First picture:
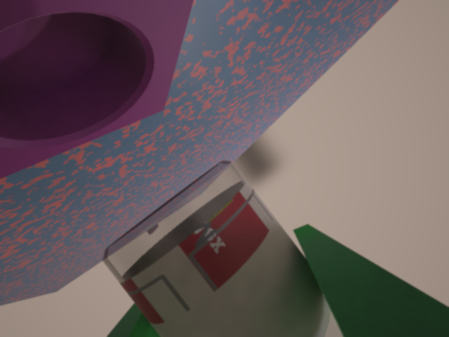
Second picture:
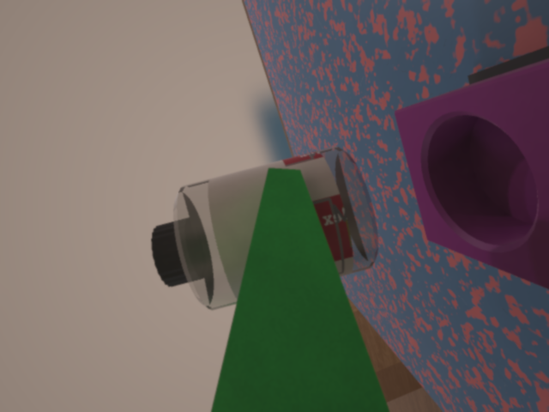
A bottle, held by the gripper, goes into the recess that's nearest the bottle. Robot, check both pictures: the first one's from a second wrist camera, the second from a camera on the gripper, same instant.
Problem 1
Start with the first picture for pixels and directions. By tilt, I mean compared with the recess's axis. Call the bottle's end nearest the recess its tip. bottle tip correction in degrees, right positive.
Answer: 3
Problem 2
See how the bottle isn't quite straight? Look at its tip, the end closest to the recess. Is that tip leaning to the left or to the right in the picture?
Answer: Left
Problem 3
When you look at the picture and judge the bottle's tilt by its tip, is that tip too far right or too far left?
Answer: The tip is too far left.
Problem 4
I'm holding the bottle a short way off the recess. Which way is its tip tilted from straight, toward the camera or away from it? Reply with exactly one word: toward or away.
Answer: toward
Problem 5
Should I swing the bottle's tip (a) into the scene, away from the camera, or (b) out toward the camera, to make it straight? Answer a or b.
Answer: a
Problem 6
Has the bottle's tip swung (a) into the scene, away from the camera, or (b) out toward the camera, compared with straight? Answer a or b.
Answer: b
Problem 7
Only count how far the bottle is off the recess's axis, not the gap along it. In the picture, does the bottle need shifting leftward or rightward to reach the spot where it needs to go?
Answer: It needs shifting leftward.
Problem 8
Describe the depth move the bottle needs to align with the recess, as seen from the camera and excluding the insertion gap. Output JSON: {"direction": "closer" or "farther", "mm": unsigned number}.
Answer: {"direction": "closer", "mm": 6.6}
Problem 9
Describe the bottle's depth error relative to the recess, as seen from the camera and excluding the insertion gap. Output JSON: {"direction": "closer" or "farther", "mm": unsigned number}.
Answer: {"direction": "farther", "mm": 6.6}
